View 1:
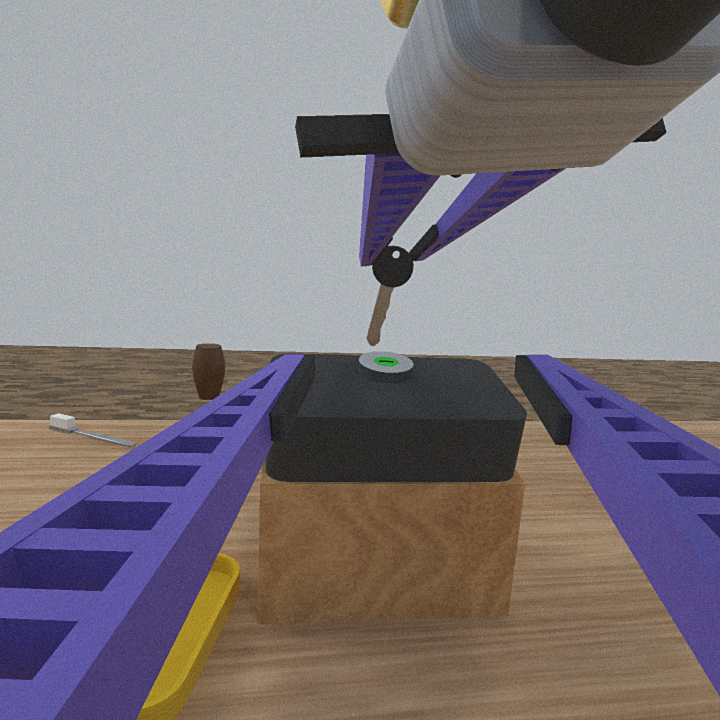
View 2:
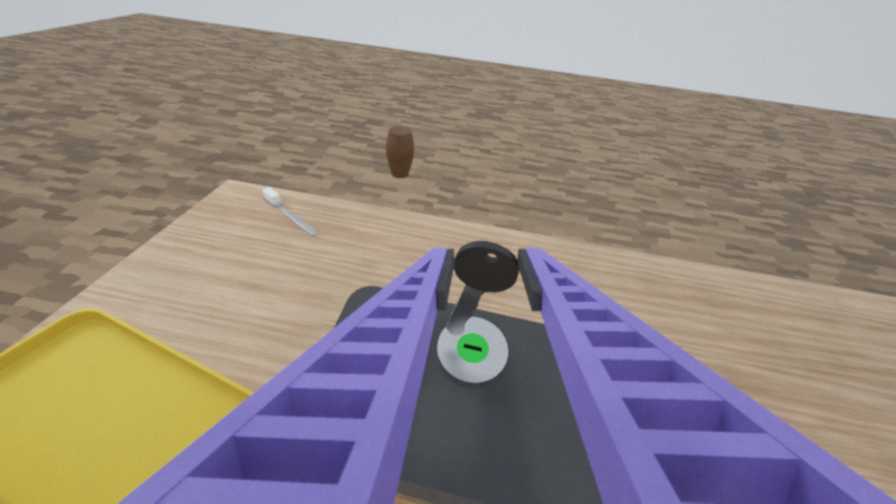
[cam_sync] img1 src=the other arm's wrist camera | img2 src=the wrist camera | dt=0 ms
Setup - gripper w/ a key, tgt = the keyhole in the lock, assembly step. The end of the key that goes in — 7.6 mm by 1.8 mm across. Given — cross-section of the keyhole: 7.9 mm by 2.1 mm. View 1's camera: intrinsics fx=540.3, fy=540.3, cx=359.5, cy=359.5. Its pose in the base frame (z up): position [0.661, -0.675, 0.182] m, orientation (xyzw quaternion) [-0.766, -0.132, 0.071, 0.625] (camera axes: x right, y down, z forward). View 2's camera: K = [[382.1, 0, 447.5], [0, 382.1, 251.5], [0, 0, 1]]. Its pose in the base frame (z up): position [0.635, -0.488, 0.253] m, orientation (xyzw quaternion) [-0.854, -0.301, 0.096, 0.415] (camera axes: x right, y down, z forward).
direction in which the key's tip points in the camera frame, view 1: [-0.24, 0.92, 0.29]
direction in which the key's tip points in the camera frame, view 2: [-0.23, 0.64, 0.73]
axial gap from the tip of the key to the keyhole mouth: 9 mm
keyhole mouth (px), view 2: (472, 347)

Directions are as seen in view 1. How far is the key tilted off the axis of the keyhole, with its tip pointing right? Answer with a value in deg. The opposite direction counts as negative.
-9

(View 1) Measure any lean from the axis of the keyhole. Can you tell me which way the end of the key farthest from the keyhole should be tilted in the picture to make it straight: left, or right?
Left
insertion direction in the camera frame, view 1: [-0.08, 0.92, 0.38]
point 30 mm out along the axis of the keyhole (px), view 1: (391, 308)
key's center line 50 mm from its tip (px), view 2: (492, 253)
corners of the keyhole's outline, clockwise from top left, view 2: (464, 343), (482, 347), (481, 352), (463, 347)
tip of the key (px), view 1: (371, 345)
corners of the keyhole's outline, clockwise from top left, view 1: (378, 360), (393, 360), (393, 362), (379, 362)

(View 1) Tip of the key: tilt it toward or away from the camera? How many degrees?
Away, 5°

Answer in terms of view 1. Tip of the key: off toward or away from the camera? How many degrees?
Toward, 5°
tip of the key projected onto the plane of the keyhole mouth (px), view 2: (452, 343)
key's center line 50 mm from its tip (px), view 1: (396, 253)
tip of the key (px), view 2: (453, 332)
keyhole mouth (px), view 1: (386, 361)
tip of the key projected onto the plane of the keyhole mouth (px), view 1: (370, 361)

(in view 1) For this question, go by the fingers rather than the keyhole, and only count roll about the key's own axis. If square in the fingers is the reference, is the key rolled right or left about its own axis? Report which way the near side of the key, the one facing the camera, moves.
left
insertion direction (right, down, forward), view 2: [-0.05, 0.64, 0.76]

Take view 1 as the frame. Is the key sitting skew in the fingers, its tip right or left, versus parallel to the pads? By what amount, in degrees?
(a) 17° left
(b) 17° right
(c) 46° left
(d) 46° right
a

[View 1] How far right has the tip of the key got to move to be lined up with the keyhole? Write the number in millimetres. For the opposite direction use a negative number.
9

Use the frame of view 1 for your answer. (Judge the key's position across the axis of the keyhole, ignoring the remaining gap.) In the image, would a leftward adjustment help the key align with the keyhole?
No

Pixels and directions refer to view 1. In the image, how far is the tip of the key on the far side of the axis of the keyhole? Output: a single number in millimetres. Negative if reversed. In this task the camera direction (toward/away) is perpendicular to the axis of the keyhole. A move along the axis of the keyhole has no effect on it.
-2

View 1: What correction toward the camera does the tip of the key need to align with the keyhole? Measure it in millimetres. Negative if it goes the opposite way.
-2

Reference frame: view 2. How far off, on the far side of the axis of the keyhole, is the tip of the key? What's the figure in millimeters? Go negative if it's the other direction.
0
